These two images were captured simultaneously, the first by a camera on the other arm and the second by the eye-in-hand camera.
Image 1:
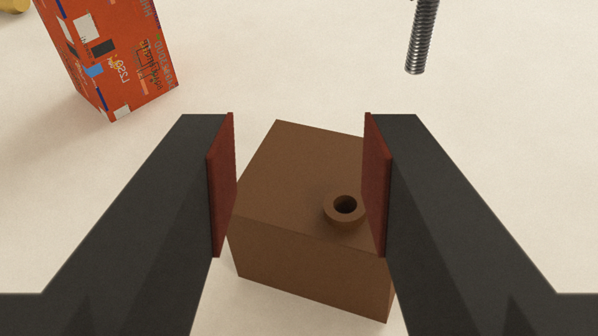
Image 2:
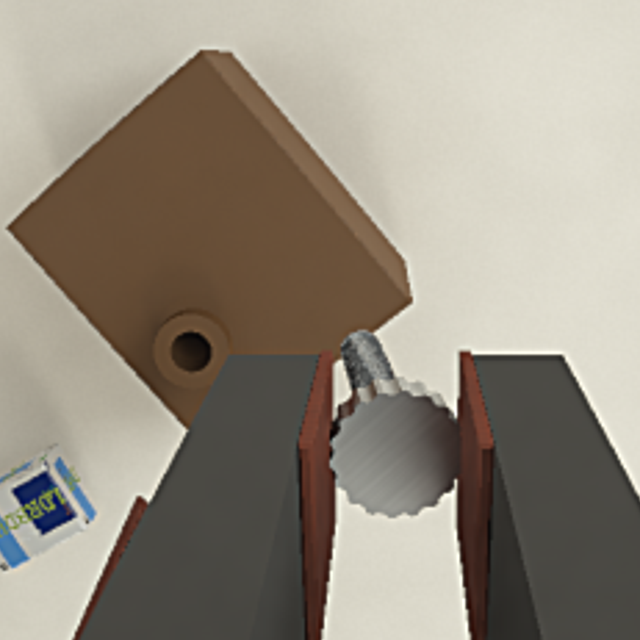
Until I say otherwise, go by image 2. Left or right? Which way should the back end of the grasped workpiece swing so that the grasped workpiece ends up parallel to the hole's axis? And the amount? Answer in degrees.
Left, 6°
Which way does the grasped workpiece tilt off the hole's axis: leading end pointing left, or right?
Left
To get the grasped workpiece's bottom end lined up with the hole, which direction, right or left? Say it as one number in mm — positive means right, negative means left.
-29.5
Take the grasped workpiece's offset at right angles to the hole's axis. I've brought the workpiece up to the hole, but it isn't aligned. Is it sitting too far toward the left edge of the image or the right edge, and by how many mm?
The right edge, 29.5 mm
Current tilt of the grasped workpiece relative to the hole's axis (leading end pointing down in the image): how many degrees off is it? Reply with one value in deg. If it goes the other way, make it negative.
-1
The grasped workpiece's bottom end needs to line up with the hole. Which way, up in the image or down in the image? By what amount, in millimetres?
Down, 8.7 mm
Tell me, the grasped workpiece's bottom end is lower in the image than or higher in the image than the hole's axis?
Higher
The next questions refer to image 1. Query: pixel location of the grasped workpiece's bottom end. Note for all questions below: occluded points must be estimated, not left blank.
(414, 69)
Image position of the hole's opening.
(345, 204)
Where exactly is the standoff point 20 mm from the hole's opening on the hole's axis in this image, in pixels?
(344, 158)
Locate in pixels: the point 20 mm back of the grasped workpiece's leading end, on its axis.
(428, 4)
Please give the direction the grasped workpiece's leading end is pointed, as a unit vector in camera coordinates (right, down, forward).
[-0.02, 0.71, 0.70]
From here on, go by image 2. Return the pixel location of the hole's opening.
(191, 351)
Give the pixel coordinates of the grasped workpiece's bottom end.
(361, 350)
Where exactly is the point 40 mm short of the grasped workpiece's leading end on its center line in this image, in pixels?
(398, 455)
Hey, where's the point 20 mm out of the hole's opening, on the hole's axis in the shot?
(171, 387)
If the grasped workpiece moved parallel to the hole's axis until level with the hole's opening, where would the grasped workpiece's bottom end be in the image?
(362, 299)
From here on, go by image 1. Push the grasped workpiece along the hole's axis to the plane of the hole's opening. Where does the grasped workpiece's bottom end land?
(405, 149)
